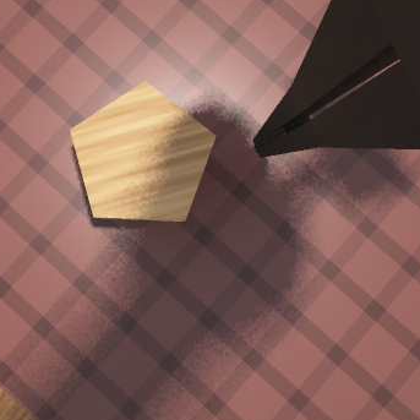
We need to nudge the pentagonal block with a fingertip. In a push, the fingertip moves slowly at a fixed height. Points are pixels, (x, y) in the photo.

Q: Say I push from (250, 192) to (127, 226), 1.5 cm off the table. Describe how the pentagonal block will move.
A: It slides, and turns clockwise by about 40° (seen from above).
